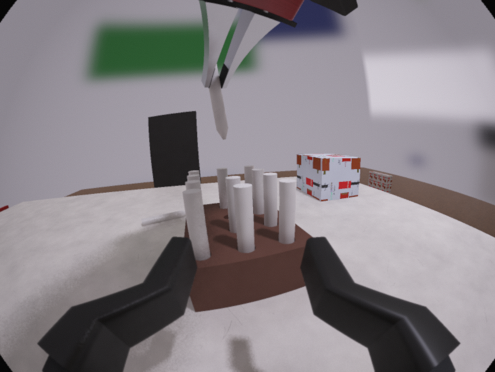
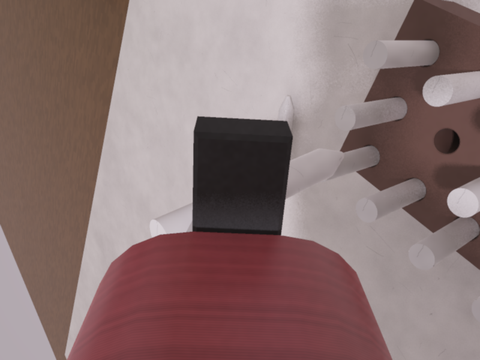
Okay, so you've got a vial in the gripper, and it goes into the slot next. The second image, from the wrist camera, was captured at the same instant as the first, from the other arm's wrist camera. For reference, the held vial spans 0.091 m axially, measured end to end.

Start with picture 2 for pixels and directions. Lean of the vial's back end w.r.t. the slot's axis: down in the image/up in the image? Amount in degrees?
down, 6 degrees
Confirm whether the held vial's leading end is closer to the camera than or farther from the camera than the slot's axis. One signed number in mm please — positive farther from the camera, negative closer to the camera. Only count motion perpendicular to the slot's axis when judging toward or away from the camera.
5
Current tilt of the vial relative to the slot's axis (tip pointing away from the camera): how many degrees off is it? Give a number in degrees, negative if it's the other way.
-5
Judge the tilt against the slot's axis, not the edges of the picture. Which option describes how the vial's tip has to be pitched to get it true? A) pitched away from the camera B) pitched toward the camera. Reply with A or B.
A
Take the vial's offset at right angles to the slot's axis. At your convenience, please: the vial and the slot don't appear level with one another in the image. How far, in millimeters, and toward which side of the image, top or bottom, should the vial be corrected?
Toward the bottom, 8 mm
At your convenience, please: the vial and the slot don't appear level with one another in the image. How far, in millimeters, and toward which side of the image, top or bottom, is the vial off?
Toward the top, 8 mm
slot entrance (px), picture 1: (229, 216)
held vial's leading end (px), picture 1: (224, 139)
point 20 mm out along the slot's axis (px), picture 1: (228, 199)
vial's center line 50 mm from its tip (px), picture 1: (216, 95)
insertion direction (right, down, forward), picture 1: [0.05, 0.97, 0.24]
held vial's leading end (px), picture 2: (341, 155)
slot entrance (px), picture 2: (445, 141)
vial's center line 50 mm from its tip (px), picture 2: (255, 194)
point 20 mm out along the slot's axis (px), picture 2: (428, 147)
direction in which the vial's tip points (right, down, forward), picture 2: [0.77, -0.33, 0.55]
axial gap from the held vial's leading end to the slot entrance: 84 mm
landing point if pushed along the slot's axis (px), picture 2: (432, 129)
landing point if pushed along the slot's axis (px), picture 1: (229, 213)
